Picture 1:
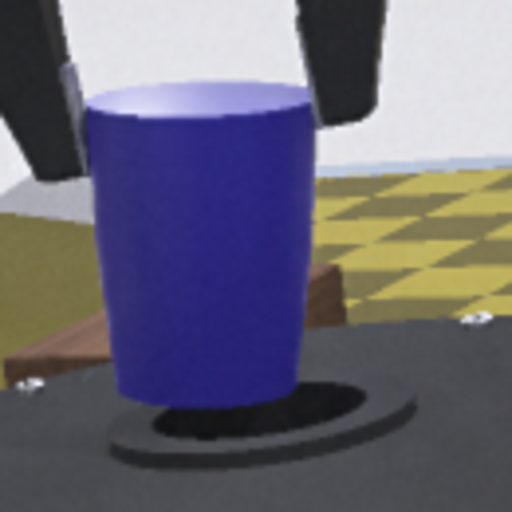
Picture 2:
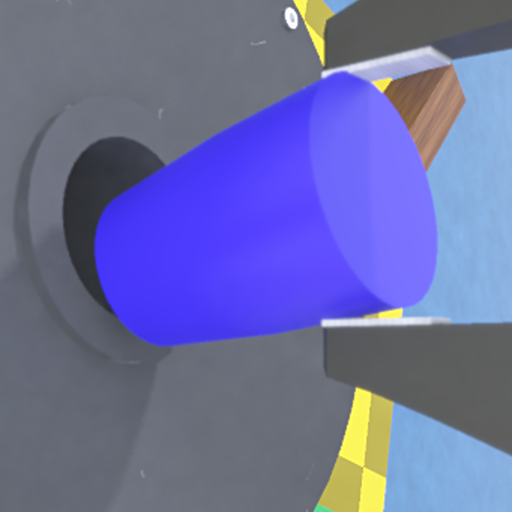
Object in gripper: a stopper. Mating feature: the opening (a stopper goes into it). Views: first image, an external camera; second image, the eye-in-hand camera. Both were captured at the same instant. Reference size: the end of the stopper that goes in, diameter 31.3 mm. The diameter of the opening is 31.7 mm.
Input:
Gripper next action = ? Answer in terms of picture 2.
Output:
Swing the stopper's rear end 6.8° down in the image, pivoting on its leading end. Move the stopper 0.0071 m up in the image and 0.0016 m away from the camera. Then slide it straight in.
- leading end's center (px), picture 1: [206, 385]
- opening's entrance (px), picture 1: [258, 410]
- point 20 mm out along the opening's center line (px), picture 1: [240, 277]
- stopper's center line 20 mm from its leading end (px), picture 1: [204, 251]
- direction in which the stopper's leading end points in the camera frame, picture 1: [0.05, 0.95, 0.30]
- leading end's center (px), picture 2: [153, 268]
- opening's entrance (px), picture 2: [132, 229]
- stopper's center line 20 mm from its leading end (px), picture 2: [249, 234]
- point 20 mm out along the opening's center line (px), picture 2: [225, 208]
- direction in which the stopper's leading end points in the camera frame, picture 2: [-0.73, 0.20, 0.65]
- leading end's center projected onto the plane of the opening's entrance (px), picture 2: [134, 272]
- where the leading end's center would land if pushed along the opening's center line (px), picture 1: [210, 414]
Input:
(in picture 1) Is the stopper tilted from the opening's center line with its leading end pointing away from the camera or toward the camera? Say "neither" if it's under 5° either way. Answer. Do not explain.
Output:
neither
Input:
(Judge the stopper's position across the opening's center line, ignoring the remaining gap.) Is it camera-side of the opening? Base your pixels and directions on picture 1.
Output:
No.
